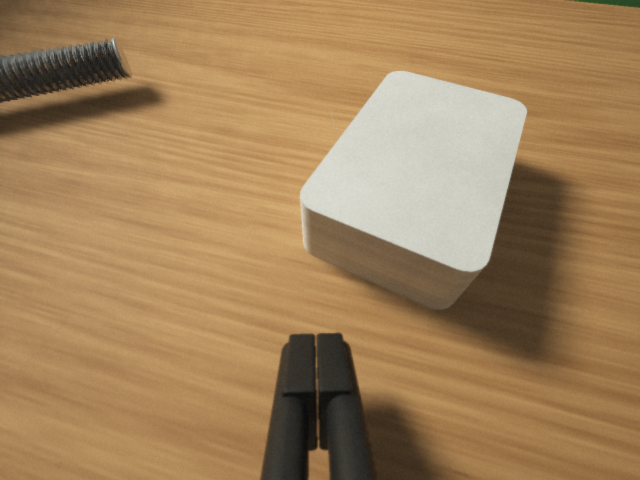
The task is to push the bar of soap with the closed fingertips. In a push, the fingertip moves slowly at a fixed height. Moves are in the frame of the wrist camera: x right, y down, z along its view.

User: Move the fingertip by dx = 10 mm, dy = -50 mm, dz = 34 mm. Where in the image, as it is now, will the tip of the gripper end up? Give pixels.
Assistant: [344, 194]

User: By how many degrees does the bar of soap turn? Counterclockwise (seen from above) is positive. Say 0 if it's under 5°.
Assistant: -17

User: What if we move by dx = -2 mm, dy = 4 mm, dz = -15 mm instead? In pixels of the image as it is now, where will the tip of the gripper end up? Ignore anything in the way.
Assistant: [306, 401]
